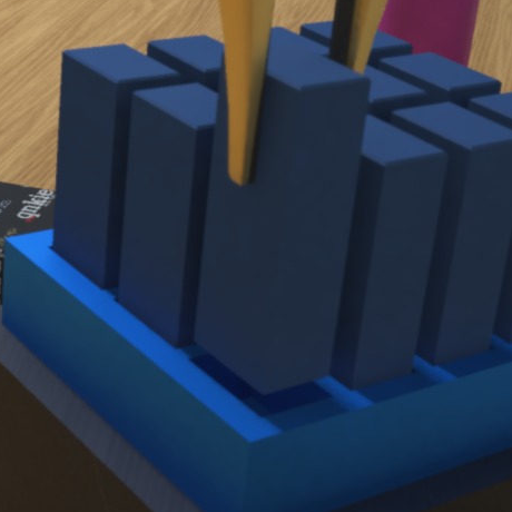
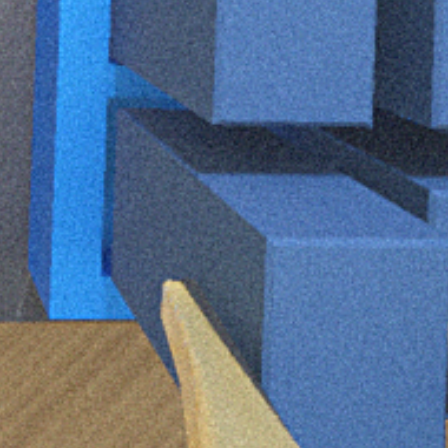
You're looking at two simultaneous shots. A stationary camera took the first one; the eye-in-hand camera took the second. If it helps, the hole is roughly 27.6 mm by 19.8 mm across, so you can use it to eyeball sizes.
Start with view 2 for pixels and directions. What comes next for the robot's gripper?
It's lined up and straight, so slide it straight in.
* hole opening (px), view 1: (259, 377)
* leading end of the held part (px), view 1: (260, 360)
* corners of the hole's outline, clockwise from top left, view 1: (187, 359), (258, 340), (333, 396), (261, 418)
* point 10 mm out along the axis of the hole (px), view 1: (264, 337)
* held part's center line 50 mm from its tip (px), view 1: (285, 148)
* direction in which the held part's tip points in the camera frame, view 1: [-0.08, 0.91, 0.40]
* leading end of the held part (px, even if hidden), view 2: (172, 193)
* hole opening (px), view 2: (167, 187)
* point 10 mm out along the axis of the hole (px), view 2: (184, 204)
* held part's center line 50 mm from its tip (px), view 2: (288, 309)
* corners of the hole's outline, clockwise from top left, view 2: (106, 97), (233, 99), (227, 277), (100, 276)
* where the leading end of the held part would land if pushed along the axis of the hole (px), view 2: (165, 186)
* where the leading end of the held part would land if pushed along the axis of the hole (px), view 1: (258, 377)
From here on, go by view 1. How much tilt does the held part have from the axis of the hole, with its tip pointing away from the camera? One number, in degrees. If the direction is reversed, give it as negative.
0
